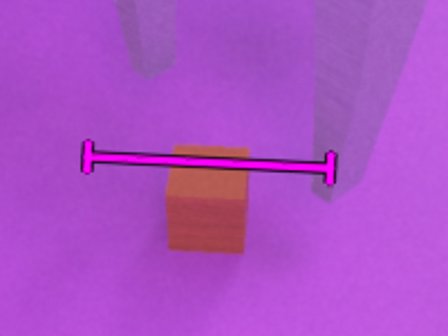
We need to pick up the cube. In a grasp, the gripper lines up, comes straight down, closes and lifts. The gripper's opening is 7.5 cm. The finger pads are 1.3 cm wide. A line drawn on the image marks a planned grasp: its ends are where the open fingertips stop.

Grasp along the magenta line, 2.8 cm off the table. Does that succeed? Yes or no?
No
